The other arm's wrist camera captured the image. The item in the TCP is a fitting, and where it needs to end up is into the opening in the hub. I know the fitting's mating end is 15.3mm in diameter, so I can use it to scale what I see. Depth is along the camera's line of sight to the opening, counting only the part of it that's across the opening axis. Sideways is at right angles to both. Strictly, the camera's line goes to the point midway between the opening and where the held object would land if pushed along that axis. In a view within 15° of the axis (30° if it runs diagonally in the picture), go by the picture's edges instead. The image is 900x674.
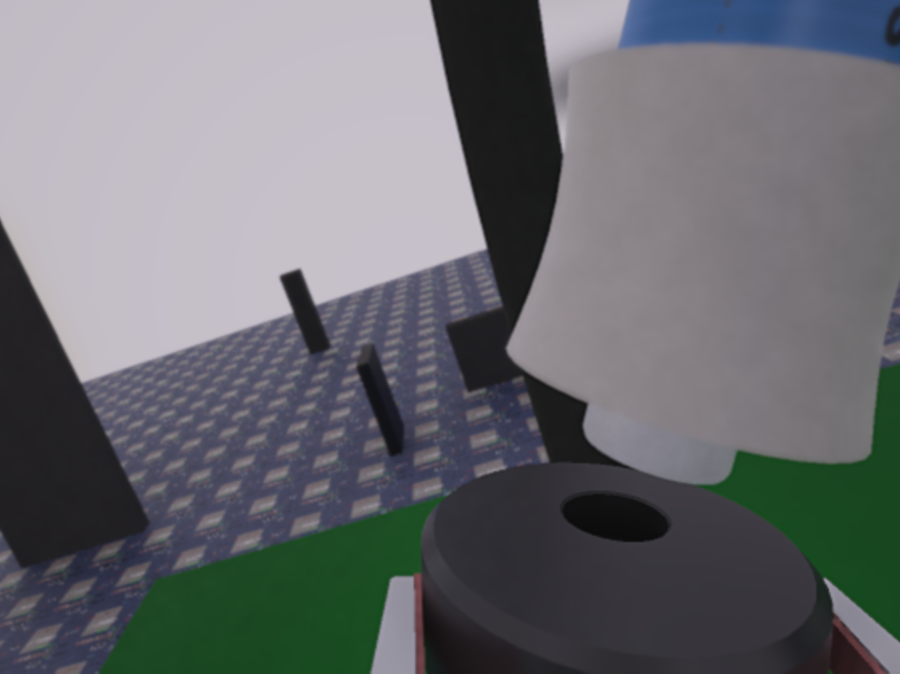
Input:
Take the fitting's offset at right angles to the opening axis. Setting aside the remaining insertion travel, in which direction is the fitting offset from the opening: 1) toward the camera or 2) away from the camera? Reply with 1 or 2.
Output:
1
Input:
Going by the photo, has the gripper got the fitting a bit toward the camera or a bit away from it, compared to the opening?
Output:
A bit toward the camera, 27.0 mm.
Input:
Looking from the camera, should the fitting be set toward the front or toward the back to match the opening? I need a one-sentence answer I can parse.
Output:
It should be set toward the back.
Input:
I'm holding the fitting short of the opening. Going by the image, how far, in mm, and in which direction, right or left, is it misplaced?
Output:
4.2 mm, right
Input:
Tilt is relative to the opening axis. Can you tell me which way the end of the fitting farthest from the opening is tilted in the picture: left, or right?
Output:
Right
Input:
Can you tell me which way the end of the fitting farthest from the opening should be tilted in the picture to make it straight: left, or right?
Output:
Left
